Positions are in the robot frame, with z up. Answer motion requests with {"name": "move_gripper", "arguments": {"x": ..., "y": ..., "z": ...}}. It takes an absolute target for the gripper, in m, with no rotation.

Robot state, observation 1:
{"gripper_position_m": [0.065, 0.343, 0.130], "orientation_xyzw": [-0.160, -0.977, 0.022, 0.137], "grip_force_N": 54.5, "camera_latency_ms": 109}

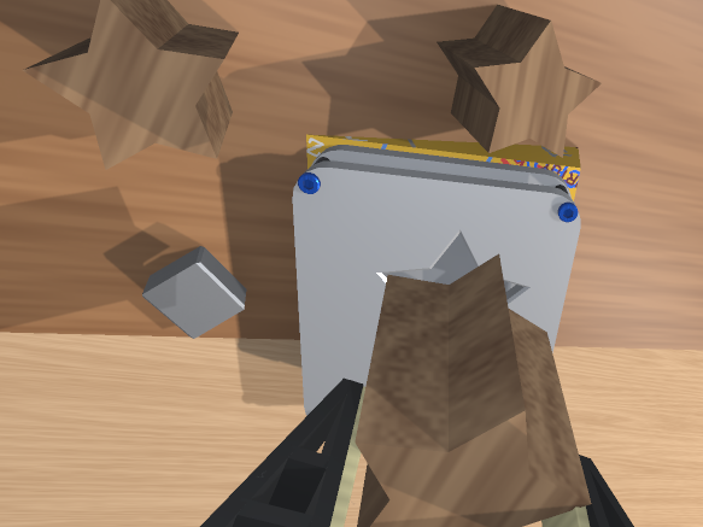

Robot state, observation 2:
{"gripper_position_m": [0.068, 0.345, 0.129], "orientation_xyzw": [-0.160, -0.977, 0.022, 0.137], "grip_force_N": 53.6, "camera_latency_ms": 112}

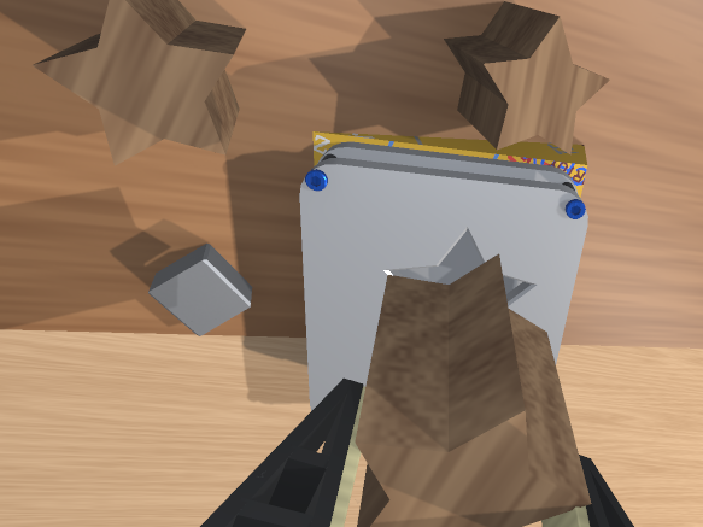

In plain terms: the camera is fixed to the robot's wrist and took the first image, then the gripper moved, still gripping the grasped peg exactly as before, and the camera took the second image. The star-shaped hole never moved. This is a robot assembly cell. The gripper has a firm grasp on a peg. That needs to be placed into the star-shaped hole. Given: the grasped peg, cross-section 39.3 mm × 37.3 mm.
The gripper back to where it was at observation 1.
{"name": "move_gripper", "arguments": {"x": 0.065, "y": 0.343, "z": 0.130}}
